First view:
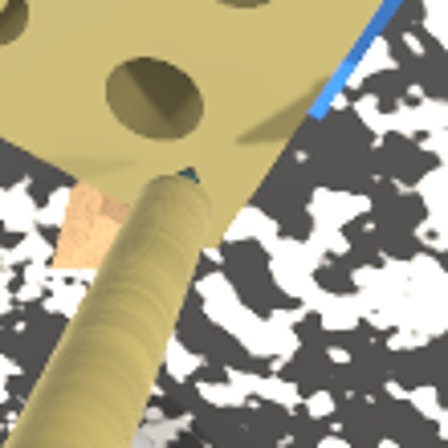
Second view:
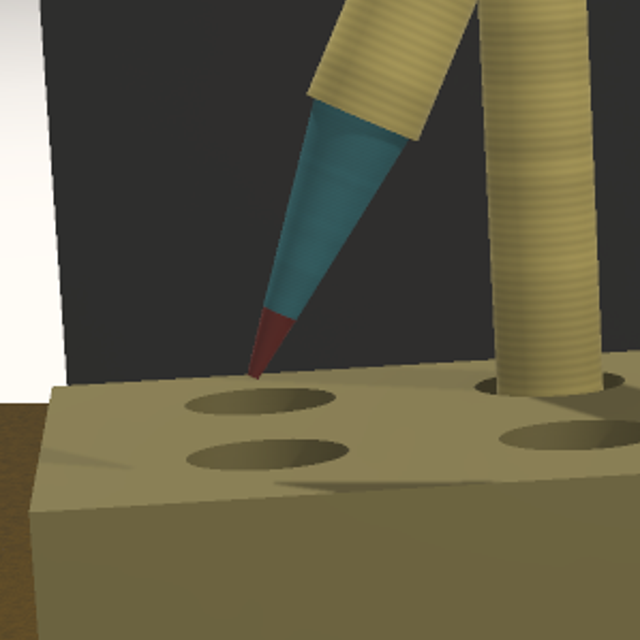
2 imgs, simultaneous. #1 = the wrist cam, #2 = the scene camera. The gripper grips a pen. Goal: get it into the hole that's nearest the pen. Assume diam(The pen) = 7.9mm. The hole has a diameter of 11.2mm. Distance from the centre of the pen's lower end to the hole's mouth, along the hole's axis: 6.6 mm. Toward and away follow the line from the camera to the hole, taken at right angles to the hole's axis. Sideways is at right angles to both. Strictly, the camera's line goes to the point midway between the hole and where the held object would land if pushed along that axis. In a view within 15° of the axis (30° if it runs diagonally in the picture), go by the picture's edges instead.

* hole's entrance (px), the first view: [154, 99]
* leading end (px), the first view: [191, 170]
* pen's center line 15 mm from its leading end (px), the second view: [341, 167]
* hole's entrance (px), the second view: [267, 454]
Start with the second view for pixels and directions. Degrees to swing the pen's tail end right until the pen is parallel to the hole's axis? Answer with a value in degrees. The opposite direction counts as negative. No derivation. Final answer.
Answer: -26
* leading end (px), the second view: [252, 377]
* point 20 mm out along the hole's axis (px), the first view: [100, 211]
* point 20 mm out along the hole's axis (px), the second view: [249, 162]
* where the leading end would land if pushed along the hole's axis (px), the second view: [258, 474]
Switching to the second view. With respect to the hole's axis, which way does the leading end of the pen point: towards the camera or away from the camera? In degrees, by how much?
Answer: 4° towards
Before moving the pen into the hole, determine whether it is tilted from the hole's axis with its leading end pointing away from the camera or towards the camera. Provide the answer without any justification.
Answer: towards
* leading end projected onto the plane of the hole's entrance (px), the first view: [207, 134]
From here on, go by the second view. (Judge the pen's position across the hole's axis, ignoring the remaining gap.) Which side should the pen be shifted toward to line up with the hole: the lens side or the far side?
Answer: the far side
